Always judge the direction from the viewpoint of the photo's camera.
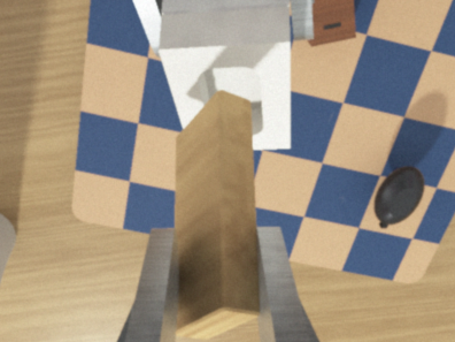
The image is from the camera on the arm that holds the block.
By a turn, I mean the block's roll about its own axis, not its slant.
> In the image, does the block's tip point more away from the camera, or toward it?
Away
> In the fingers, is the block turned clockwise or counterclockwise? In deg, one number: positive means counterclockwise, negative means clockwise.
-30
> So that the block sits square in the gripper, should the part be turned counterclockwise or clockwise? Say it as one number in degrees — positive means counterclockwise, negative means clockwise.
30
